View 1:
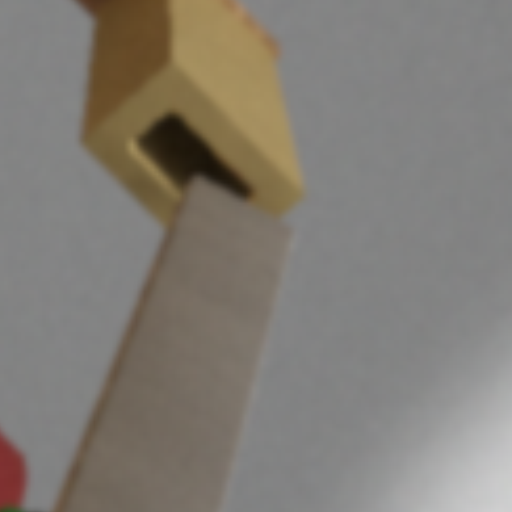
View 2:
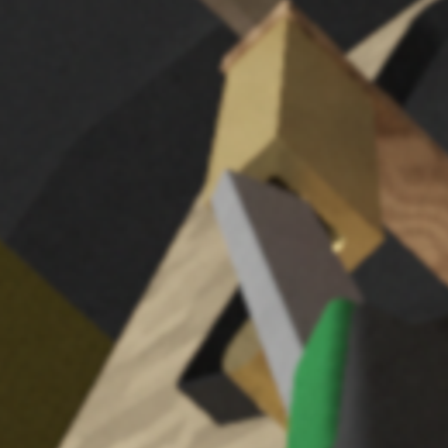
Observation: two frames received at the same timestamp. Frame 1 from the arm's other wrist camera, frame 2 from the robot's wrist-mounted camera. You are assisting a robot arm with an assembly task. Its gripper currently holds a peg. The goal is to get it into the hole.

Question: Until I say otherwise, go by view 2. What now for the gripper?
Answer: Tilt the peg's rear end 10 degrees to the left and 6 degrees away from the viewer, pivoting on its tip. Turn it 20 degrees clockwise, as seen from its rear end. Shift the peg 4.5 mm to the right and 3.6 mm away from the viewer. Then push it straight in.
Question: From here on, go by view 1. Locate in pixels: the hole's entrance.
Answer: [192, 169]
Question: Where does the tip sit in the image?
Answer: [235, 218]
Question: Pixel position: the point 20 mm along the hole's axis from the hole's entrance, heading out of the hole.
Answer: [198, 247]
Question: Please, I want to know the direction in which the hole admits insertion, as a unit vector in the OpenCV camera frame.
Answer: [0.04, -0.25, 0.97]
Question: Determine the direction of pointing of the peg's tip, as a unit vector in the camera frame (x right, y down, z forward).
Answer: [0.23, -0.33, 0.91]
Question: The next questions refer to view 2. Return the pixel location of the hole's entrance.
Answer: [294, 221]
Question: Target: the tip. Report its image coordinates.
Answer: [259, 200]
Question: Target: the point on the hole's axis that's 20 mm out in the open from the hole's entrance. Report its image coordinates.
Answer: [290, 298]
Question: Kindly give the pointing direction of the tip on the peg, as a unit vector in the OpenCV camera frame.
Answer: [-0.23, -0.11, 0.97]
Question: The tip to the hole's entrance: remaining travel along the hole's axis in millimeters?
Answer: 2.7 mm
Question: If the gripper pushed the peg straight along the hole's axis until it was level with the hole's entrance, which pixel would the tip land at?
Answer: [260, 191]
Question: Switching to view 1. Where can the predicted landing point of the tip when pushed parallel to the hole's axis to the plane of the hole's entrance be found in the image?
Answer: [234, 208]
